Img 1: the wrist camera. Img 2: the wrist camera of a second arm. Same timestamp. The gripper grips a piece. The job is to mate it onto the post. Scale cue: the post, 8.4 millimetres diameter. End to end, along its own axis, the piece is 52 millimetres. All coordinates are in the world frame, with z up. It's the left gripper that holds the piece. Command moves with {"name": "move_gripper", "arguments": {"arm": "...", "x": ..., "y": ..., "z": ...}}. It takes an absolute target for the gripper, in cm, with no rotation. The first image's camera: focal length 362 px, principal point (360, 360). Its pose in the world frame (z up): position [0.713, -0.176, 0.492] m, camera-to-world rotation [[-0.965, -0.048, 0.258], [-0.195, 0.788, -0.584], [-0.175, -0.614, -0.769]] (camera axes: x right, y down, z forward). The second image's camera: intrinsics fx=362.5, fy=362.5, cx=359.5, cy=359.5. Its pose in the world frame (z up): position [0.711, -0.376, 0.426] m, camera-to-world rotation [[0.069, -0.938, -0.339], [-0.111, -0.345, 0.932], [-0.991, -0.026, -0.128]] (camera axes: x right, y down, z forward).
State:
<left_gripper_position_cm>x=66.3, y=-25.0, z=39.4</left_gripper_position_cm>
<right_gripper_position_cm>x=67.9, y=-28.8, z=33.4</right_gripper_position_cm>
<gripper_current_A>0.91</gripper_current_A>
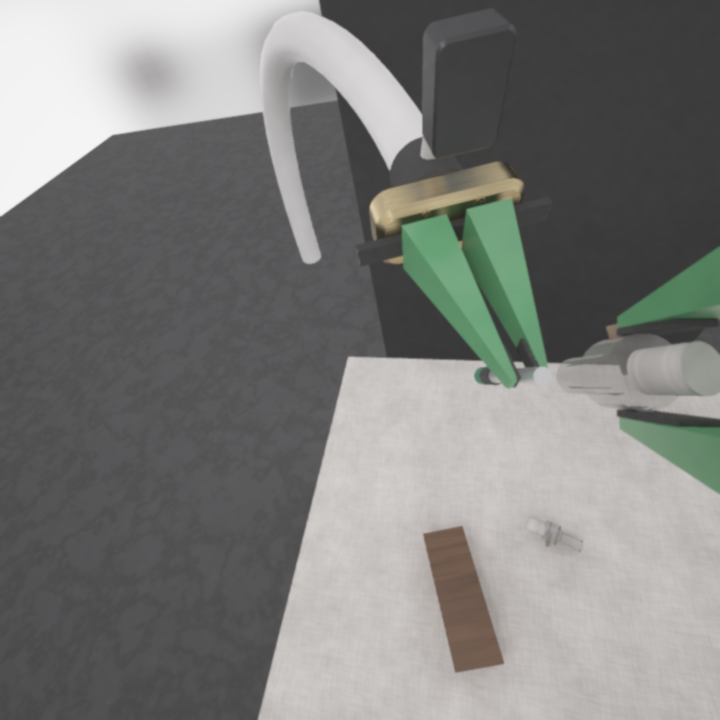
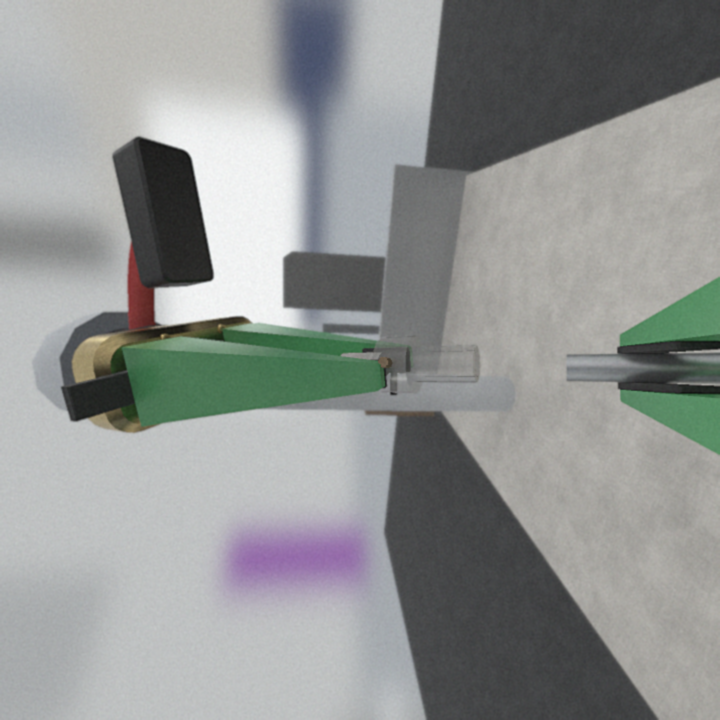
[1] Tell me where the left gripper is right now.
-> x=66.3, y=-25.0, z=39.4
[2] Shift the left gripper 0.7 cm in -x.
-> {"name": "move_gripper", "arguments": {"arm": "left", "x": 65.6, "y": -25.0, "z": 39.4}}
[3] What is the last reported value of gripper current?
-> 0.91 A
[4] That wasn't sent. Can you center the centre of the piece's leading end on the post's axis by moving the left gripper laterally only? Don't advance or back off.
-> {"name": "move_gripper", "arguments": {"arm": "left", "x": 66.2, "y": -25.0, "z": 39.4}}
